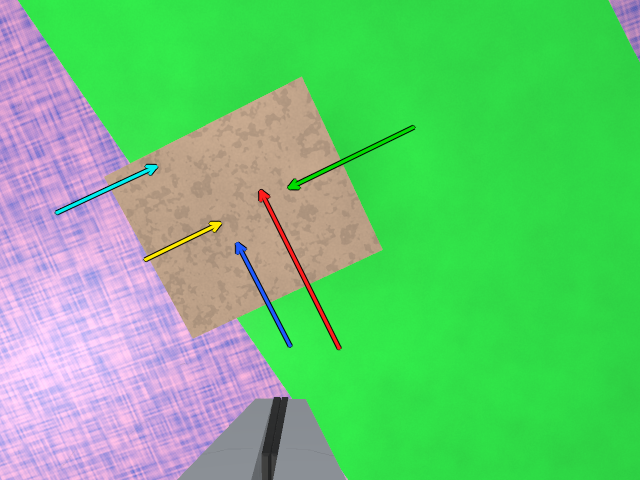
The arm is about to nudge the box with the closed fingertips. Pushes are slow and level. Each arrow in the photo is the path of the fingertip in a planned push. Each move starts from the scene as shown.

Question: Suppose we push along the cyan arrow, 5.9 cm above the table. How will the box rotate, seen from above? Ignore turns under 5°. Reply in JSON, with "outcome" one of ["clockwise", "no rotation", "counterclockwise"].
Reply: {"outcome": "clockwise"}

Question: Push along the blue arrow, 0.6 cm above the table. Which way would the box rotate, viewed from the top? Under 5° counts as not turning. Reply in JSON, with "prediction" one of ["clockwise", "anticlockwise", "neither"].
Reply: {"prediction": "clockwise"}
